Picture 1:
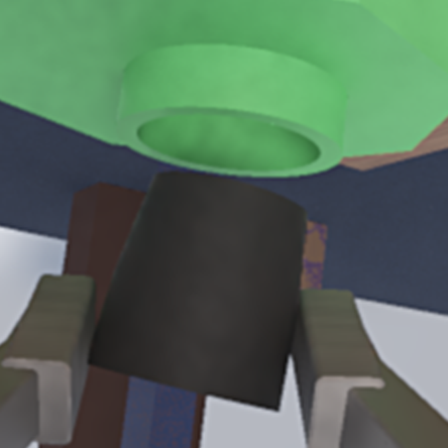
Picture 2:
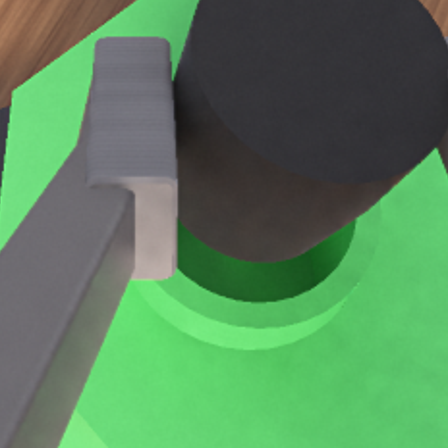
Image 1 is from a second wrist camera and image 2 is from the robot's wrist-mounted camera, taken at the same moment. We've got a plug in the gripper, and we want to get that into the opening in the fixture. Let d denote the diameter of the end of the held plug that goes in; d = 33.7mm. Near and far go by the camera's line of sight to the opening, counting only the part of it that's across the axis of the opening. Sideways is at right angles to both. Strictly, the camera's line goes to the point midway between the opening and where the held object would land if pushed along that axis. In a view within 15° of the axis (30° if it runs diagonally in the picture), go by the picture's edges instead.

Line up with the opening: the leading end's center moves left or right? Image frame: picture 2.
Right

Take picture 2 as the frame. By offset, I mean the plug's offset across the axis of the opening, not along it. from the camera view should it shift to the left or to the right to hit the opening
to the right

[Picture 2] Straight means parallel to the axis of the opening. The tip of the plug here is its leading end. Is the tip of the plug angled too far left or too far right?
Too far left

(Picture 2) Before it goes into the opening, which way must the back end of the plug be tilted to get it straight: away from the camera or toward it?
The back end must be tilted 4° toward the camera.

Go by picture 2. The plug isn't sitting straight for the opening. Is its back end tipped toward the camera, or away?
Away
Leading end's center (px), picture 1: (230, 197)
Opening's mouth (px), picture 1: (228, 145)
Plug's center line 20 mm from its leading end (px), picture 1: (203, 303)
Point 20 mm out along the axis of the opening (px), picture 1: (215, 251)
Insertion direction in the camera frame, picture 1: [0.12, -0.97, 0.19]
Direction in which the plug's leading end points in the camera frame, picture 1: [0.25, -0.96, 0.16]
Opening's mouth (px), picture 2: (251, 197)
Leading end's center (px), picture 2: (251, 172)
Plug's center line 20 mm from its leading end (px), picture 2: (289, 112)
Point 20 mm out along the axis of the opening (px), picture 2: (271, 144)
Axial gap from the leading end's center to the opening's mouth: 9.7 mm
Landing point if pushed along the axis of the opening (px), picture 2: (242, 197)
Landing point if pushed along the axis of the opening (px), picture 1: (236, 146)

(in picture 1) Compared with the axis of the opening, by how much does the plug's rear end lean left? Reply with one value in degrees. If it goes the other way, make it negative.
7
